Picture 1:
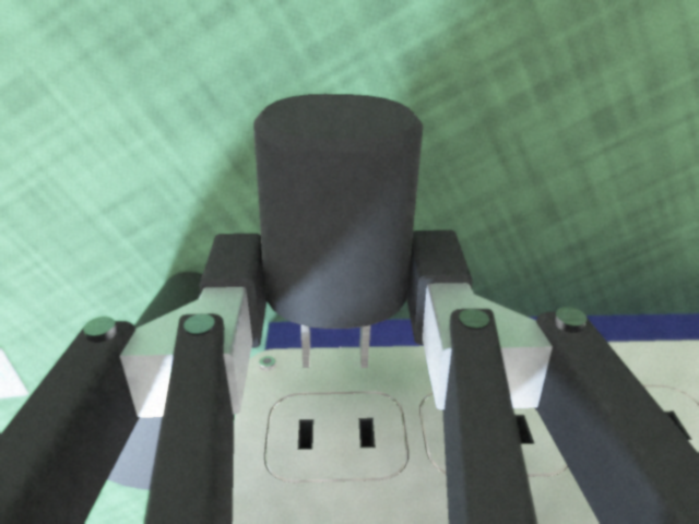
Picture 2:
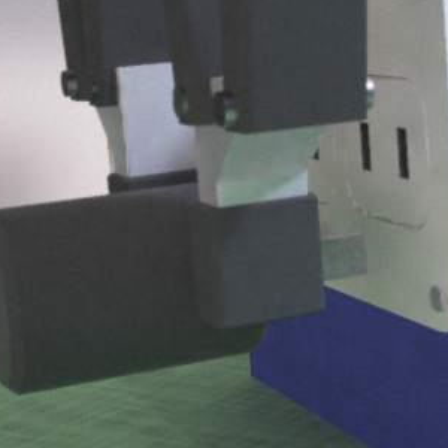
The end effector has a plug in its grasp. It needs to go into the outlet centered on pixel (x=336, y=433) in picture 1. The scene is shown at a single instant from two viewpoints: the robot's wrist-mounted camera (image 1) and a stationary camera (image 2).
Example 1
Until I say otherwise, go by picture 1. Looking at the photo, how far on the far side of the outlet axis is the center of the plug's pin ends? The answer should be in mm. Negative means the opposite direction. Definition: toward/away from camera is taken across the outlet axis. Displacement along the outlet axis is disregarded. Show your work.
Picture 1: tip at (335, 359), outlet at (336, 433)
Picture 2: tip at (348, 246), outlet at (383, 149)
Let g be the gap along the axis, d the offset away from picture 1's camera, and s the offset to the right in picture 1
s ≈ 0.1 mm
In picture 1 it looks 15.8 mm out along the axis: 0.65 g + 0.76 d = 15.8
In picture 2 it looks 14.3 mm across the axis (down is positive): 0.99 d - 0.14 s = 14.3
Solving: g = 7.4 mm, d = 14.5 mm
=> +14.5
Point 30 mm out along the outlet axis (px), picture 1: (333, 320)
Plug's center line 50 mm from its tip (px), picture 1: (338, 146)
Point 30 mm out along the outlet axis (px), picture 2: (205, 173)
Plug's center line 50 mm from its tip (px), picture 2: (30, 296)
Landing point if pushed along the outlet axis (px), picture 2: (389, 239)
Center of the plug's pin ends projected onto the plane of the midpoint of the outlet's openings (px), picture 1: (335, 383)
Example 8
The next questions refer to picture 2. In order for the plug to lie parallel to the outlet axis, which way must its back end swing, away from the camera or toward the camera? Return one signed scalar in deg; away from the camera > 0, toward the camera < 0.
-2
